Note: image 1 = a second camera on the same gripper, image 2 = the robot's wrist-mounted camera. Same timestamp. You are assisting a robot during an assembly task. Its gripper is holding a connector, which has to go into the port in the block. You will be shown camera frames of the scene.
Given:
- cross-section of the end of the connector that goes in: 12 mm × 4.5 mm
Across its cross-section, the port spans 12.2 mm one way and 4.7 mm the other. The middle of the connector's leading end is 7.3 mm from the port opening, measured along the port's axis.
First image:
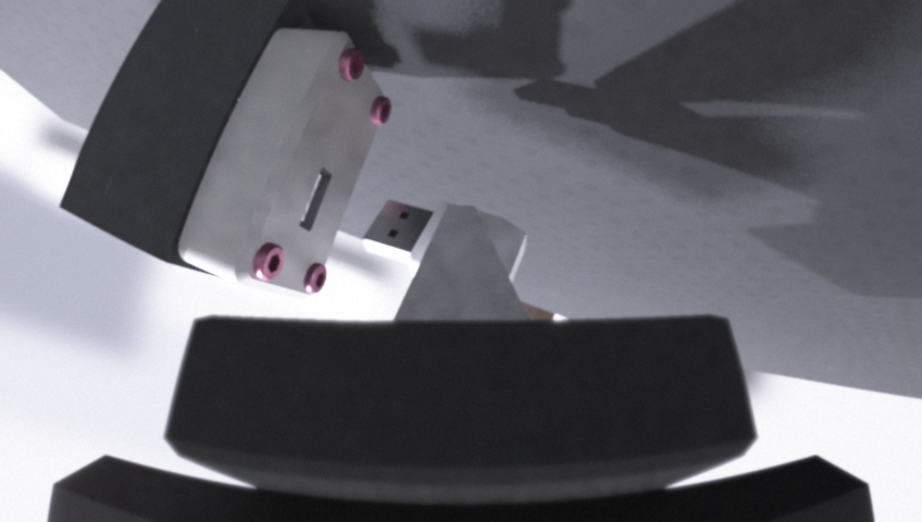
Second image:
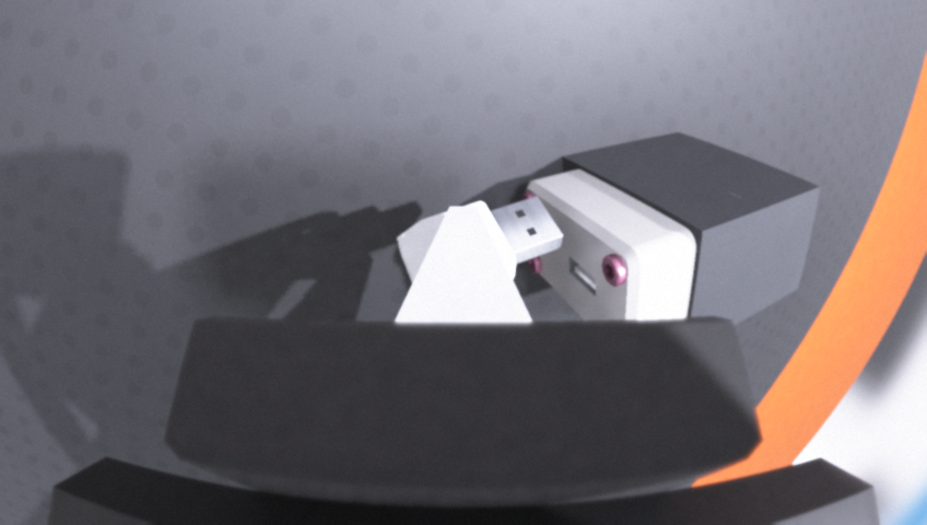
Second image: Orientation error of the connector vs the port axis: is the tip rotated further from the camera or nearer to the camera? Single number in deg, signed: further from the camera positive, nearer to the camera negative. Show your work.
Tip at (548, 221)
30 mm back along its center line: (415, 266)
If it were straight, that would be at (414, 260)
The difference has a component of 0.3 px further from the camera
At about 0.6 px/mm, that's 0.3 / 0.6 = 0.5 mm
Its tail end leans asin(0.5 / 30) = 1° that way, so its tip points nearer to the camera
So: -1
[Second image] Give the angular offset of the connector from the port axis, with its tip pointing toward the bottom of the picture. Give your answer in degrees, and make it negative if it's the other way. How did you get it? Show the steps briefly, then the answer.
Tip at (548, 221)
30 mm back along its center line: (415, 266)
If it were straight, that would be at (414, 260)
The difference has a component of 6.5 px toward the bottom of the picture
At about 4.99 px/mm, that's 6.5 / 4.99 = 1.3 mm
Its tail end leans asin(1.3 / 30) = 2° that way, so its tip points toward the top of the picture
So: -2
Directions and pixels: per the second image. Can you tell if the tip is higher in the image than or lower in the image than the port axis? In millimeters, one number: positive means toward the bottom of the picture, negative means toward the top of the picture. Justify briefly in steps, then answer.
Tip at (548, 221), port at (582, 275)
Gap along the axis ≈ 7.3 mm
Pushed straight in, it lands at (577, 213)
Its miss has a component of 61.0 px toward the top of the picture
Scale that way ≈ 4.39 px/mm
Offset = 61.0 / 4.39 = 13.9 mm
So: -13.9
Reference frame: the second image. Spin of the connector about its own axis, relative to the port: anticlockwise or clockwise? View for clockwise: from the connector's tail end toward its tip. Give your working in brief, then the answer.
Across its tip, its midline runs from (535, 202) to (562, 241)
Matched to the port, that would run from (536, 211) to (562, 232)
So it's rolled about 26° clockwise
So: clockwise
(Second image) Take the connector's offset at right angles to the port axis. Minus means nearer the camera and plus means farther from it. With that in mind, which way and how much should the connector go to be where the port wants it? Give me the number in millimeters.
+7.4 mm
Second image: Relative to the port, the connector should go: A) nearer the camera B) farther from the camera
B
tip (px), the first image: (377, 224)
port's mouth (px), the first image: (316, 199)
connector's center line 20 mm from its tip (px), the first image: (462, 249)
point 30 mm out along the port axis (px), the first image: (462, 240)
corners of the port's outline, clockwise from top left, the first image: (322, 166), (332, 175), (310, 232), (299, 225)
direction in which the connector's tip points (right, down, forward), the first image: [-0.93, -0.28, 0.24]
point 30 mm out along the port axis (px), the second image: (462, 315)
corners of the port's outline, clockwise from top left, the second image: (568, 256), (595, 279), (595, 296), (569, 272)
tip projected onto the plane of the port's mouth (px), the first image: (348, 216)
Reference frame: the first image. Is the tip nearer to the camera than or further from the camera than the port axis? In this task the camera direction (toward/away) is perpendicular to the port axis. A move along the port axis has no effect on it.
further
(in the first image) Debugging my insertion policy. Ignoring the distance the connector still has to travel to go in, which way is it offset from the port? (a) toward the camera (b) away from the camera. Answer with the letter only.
b
